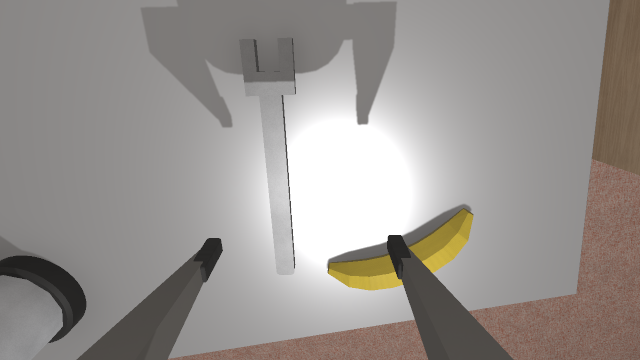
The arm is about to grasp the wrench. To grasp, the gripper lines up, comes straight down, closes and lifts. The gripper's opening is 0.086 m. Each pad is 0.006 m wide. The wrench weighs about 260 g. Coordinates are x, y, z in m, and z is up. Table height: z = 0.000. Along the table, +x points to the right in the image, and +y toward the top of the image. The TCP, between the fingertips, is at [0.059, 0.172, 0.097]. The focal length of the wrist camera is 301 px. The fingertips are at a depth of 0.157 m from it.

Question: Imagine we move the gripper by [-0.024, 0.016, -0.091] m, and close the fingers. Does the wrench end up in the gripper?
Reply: Yes
